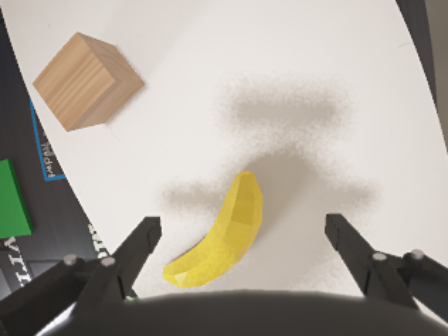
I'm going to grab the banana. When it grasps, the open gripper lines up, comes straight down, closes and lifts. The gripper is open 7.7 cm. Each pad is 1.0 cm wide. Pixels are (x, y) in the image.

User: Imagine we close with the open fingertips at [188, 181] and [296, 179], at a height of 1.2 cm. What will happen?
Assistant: It slips out of the fingers as they lift.
